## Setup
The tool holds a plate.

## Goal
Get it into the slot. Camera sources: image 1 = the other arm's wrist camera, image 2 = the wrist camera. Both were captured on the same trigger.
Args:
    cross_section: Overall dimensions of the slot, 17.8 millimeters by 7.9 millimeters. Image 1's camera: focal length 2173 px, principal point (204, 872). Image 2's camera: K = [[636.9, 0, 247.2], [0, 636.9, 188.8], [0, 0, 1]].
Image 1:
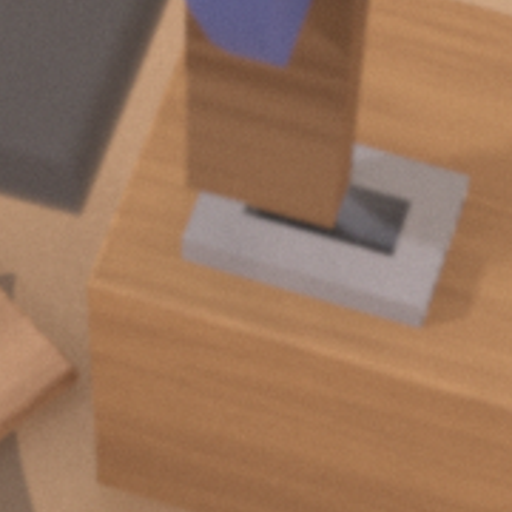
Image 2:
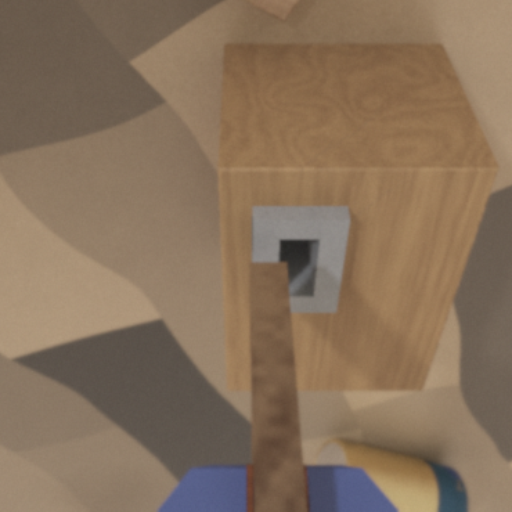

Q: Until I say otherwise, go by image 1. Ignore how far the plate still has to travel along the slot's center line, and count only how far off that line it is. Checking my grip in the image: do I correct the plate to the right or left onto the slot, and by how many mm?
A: Right, 6.7 mm

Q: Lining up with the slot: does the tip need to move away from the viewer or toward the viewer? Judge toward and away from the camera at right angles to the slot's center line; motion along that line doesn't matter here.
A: Away

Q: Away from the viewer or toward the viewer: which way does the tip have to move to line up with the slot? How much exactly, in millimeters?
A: Away, 5.2 mm
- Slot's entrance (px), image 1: (327, 207)
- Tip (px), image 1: (268, 184)
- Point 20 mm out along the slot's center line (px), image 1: (341, 90)
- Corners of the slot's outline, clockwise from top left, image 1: (263, 158), (412, 201), (392, 257), (242, 213)
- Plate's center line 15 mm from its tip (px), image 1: (273, 90)
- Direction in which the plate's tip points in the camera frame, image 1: [0.00, 0.34, 0.94]
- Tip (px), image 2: (267, 291)
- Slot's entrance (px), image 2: (297, 269)
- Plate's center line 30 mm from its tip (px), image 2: (274, 444)
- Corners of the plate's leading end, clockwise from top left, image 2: (249, 261), (286, 261), (283, 319), (249, 319)
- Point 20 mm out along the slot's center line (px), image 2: (304, 353)
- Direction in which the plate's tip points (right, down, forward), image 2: [-0.01, -0.65, 0.76]
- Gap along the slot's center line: 10.2 mm
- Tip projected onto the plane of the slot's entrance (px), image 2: (266, 251)
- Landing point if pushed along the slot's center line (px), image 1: (264, 240)
